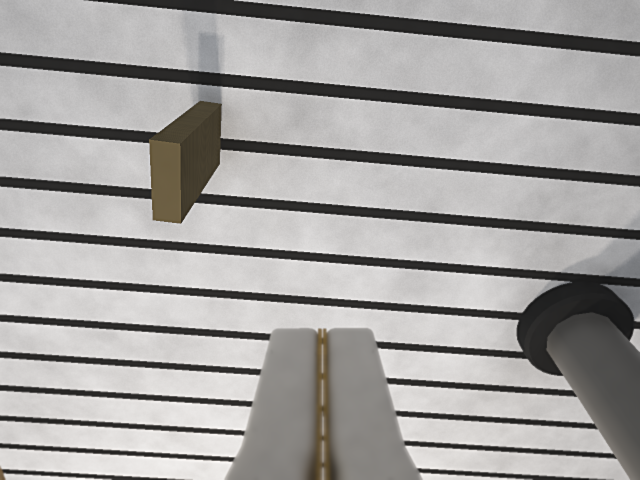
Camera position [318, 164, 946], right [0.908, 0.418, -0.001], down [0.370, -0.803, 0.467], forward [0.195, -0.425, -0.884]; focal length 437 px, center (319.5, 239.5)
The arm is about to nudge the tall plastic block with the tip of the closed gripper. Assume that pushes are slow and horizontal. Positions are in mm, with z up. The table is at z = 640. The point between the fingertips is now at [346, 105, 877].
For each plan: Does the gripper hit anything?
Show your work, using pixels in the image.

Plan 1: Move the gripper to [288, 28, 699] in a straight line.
Path of the gripper's tip: [322, 363] to [183, 212]
Height above the table: 237 mm to 59 mm
After 157 mm, a finger hits the tall plastic block at [181, 223].
Answer: Yes.
